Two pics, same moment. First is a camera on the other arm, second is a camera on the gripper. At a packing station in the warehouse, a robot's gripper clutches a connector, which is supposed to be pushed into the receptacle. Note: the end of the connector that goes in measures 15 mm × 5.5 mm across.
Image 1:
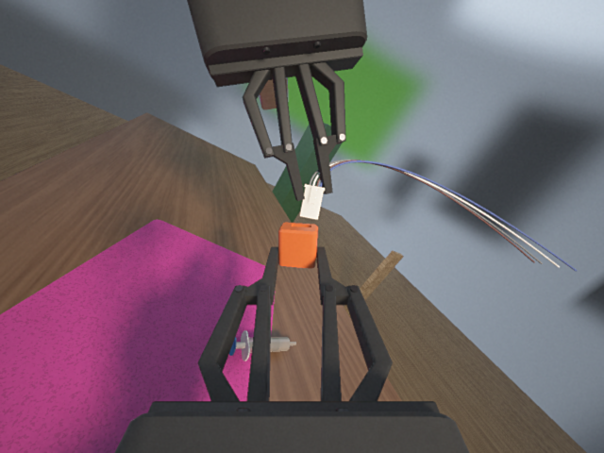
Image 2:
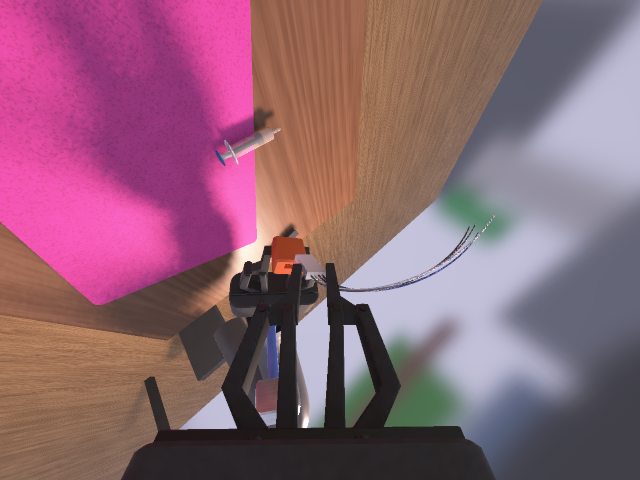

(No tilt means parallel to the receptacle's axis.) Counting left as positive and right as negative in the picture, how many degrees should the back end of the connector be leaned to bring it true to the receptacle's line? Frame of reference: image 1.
9°
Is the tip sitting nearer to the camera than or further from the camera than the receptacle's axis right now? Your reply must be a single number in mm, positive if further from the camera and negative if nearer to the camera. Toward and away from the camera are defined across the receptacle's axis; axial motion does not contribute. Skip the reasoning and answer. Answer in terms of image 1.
14.2
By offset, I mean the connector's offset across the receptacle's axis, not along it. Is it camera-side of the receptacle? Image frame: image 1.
No.
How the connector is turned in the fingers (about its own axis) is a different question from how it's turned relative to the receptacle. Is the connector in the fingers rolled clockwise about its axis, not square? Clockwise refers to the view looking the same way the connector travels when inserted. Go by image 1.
Yes
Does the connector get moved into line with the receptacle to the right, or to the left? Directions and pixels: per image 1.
left
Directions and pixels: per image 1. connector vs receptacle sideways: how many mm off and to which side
5.6 mm, right
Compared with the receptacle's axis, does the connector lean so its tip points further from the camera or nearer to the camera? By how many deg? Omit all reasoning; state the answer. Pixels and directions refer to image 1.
Nearer, 18°
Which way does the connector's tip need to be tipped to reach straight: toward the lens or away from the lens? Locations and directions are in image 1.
Away from the lens, by 18°.
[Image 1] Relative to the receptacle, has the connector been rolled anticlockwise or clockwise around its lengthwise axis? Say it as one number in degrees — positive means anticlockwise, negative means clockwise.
-1
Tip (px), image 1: [308, 217]
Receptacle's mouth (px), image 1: [301, 225]
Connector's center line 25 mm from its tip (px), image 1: [314, 188]
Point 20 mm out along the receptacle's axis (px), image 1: [302, 200]
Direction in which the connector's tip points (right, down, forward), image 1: [-0.19, 0.98, 0.03]
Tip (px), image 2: [303, 257]
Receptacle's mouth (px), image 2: [293, 266]
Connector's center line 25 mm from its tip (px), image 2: [315, 274]
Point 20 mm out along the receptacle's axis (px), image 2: [296, 286]
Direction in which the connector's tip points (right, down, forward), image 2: [-0.43, -0.41, 0.81]
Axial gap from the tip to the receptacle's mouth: 1.8 mm
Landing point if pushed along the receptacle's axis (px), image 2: [303, 255]
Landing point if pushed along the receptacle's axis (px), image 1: [308, 219]
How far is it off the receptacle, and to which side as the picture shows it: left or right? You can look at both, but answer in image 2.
9.7 mm to the right
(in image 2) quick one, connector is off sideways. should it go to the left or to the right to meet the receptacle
to the left
